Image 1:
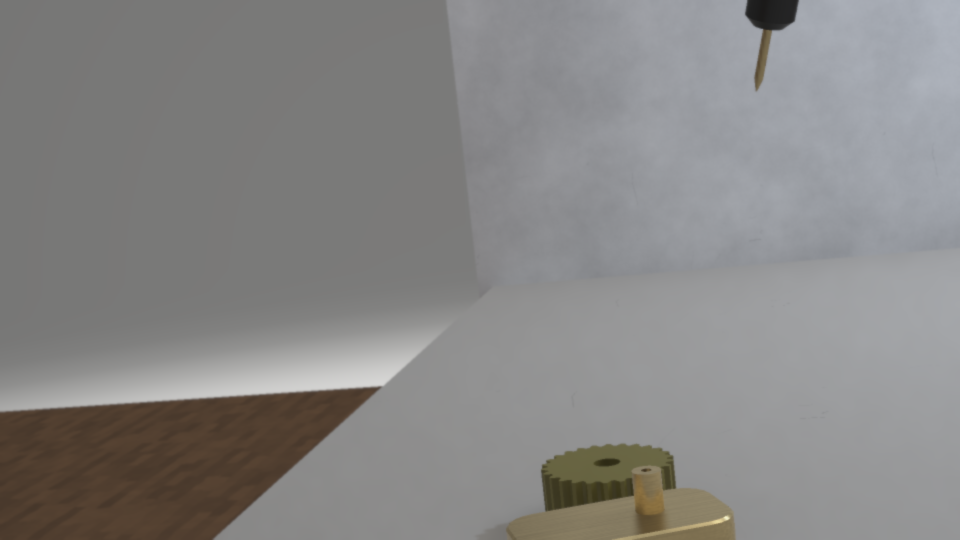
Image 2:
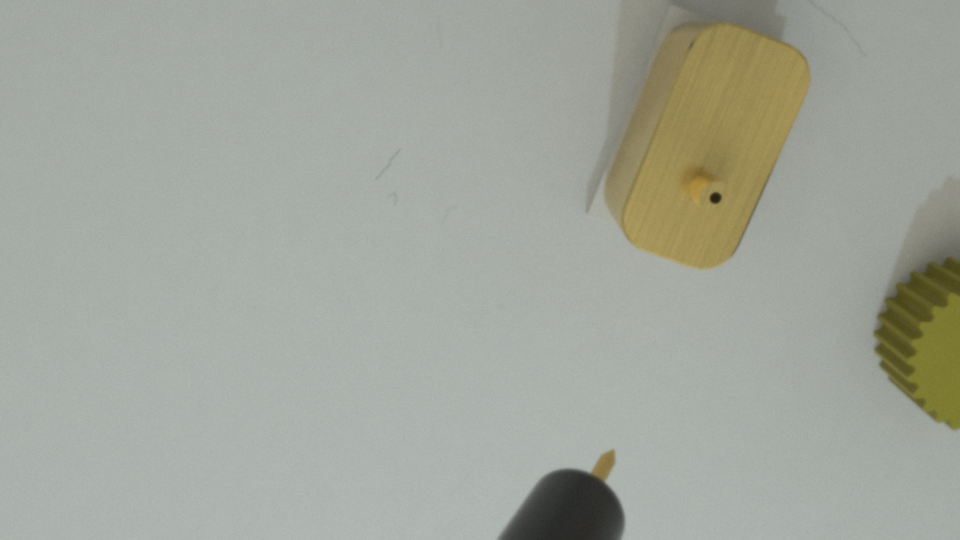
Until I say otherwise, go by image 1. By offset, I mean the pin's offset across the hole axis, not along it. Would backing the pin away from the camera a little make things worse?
No

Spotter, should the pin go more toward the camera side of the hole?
No

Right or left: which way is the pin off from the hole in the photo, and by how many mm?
Right, 33 mm

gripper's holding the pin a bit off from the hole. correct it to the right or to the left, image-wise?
to the left

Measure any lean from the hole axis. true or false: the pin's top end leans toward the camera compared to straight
true

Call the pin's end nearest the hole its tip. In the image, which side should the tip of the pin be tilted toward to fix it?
Right
